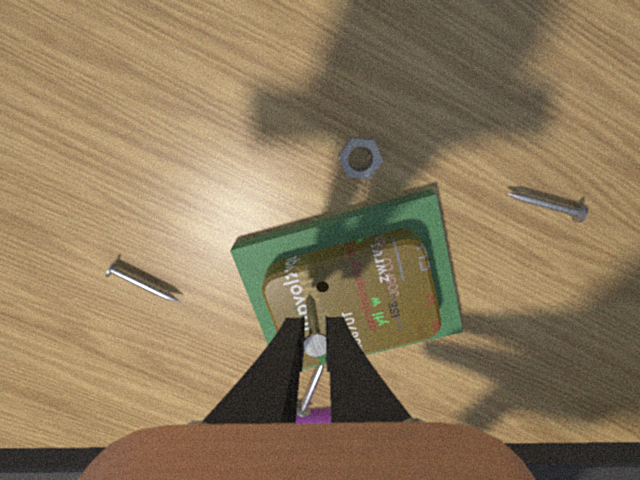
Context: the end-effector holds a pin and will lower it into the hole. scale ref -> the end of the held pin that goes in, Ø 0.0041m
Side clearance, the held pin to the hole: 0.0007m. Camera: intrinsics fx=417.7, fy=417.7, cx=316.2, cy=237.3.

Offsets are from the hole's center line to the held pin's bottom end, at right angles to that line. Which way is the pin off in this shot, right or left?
It's off to the left.

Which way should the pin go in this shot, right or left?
It should go right.

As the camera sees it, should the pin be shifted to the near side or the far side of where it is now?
the near side

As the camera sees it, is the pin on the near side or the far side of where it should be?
the far side

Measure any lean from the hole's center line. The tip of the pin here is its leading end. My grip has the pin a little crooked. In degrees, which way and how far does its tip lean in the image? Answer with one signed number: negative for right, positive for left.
5°
